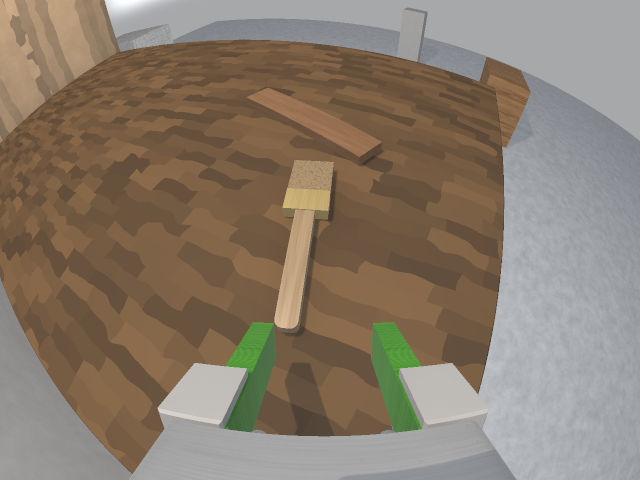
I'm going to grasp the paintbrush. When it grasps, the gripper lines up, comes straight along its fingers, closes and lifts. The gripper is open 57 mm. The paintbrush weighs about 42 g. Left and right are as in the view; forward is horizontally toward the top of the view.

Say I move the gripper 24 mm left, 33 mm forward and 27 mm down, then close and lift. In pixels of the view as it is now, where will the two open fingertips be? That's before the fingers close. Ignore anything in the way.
[251, 305] and [329, 306]

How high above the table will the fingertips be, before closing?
19 mm

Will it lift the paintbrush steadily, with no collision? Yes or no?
No

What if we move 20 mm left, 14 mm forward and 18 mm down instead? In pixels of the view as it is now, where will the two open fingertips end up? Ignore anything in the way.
[250, 325] and [335, 327]

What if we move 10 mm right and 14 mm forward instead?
[293, 318] and [387, 317]

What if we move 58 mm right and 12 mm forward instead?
[372, 321] and [457, 316]

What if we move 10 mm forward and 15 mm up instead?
[272, 317] and [374, 317]

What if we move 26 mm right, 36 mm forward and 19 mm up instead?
[319, 272] and [414, 271]

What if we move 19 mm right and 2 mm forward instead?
[306, 337] and [402, 335]
